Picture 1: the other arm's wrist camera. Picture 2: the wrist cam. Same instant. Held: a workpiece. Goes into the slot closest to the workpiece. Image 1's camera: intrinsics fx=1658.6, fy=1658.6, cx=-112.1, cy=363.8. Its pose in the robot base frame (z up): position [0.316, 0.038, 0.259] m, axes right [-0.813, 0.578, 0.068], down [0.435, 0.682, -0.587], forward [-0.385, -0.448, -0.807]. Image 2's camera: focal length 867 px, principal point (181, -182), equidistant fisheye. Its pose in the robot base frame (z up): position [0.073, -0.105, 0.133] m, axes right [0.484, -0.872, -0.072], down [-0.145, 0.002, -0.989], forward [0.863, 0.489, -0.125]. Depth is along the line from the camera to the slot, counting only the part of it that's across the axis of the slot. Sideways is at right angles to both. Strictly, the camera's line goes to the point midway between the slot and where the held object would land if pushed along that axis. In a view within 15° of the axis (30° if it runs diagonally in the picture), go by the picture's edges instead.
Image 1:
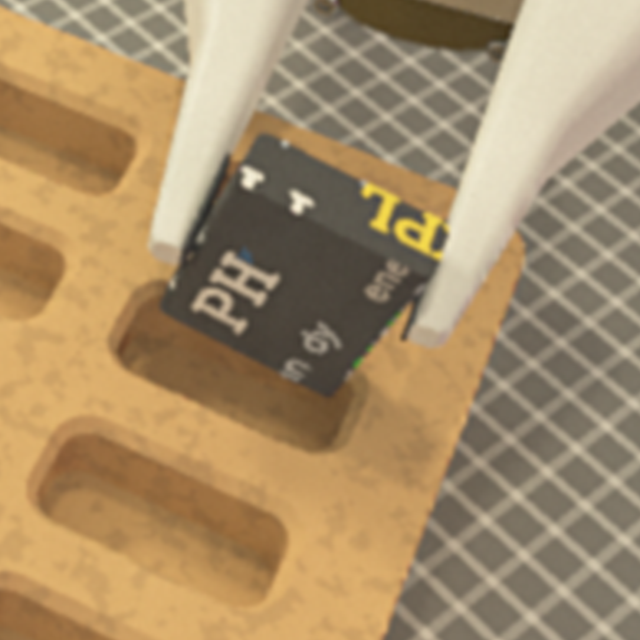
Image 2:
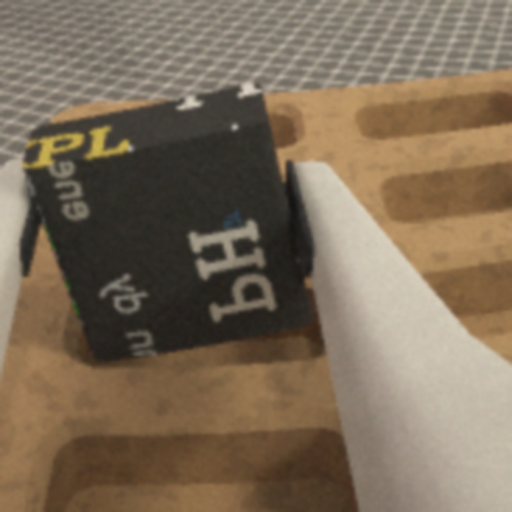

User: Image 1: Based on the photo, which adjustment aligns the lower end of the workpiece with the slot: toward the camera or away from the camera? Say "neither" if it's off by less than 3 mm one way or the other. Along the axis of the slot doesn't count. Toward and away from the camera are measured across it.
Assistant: Toward

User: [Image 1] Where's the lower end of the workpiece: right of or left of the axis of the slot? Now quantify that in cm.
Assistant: 0.04 cm right

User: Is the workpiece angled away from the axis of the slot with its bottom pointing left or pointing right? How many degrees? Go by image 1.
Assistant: 9° left
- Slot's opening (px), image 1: (237, 364)
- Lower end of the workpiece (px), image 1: (254, 329)
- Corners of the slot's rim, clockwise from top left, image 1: (151, 280), (365, 372), (330, 454), (109, 355)
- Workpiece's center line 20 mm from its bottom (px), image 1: (304, 259)
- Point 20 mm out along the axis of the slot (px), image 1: (268, 288)
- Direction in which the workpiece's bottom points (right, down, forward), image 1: [-0.21, 0.52, 0.83]
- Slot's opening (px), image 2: (203, 318)
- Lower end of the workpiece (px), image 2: (201, 321)
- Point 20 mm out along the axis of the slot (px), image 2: (195, 214)
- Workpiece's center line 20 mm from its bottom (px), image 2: (169, 214)
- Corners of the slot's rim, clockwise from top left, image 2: (86, 285), (323, 274), (336, 348), (71, 358)
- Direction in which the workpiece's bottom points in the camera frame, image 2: [0.23, 0.97, 0.12]
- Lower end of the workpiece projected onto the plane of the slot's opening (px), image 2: (202, 339)
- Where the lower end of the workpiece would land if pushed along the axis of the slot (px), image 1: (248, 343)
